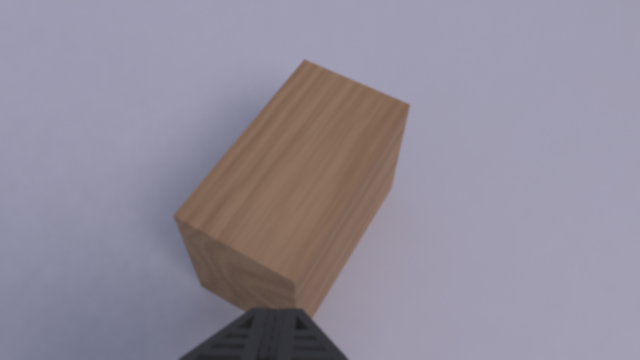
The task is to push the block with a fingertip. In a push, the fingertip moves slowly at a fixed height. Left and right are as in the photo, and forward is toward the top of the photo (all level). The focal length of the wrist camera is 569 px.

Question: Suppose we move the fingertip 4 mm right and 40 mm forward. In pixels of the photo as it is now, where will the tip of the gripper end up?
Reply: (294, 196)

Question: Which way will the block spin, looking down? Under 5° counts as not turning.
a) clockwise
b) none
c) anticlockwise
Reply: b

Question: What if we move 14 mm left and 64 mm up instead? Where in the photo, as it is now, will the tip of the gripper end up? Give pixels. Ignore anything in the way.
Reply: (175, 194)

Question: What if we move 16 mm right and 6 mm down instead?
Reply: (337, 332)

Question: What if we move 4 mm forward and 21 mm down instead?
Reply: (281, 334)

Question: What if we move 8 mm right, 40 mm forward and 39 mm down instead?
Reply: (310, 251)
